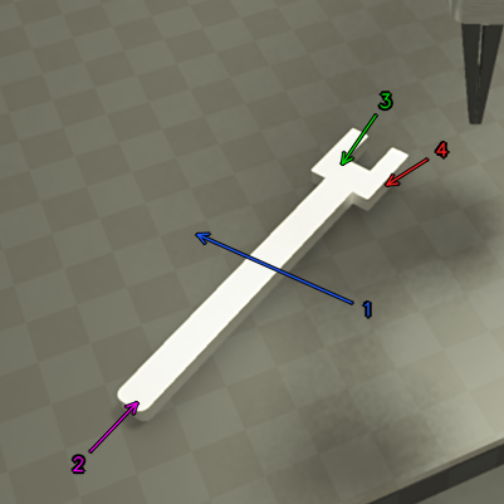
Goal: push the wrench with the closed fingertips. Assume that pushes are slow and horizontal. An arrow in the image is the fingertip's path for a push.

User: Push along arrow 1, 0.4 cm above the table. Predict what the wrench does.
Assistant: It slides, and turns clockwise by about 30° (seen from above).
